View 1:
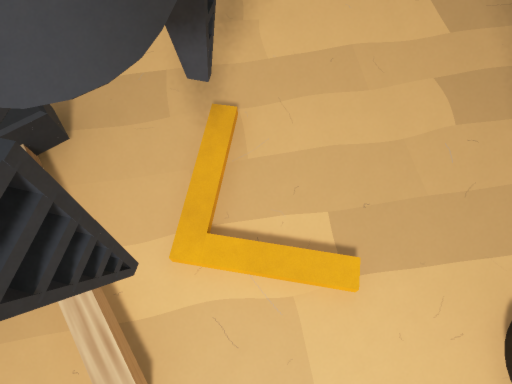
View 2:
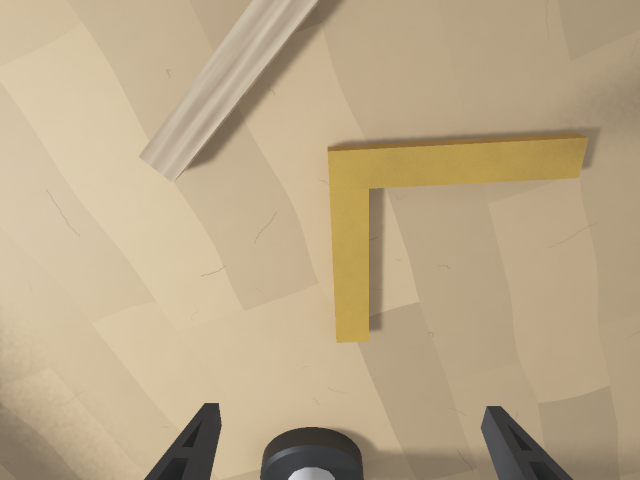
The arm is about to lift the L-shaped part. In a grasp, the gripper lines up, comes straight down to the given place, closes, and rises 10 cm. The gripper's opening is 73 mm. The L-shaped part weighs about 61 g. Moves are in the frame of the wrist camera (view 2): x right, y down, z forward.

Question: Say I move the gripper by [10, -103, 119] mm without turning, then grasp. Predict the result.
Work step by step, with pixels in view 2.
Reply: Open fingertips: [289, 144] and [416, 146]
Their height above the table: 6 mm
Way in: a finger hits the L-shaped part at [418, 146].
Answer: A finger hits the L-shaped part on the way in.

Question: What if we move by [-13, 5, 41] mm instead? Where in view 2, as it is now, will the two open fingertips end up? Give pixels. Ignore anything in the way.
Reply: [212, 381] and [404, 383]

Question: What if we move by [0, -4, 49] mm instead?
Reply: [250, 350] and [433, 352]

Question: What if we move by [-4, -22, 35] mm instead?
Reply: [233, 313] and [434, 315]

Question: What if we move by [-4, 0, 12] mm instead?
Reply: [217, 396] and [456, 399]

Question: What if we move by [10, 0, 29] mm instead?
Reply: [270, 378] and [479, 380]

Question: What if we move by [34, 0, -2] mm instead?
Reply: [344, 418] and [613, 420]
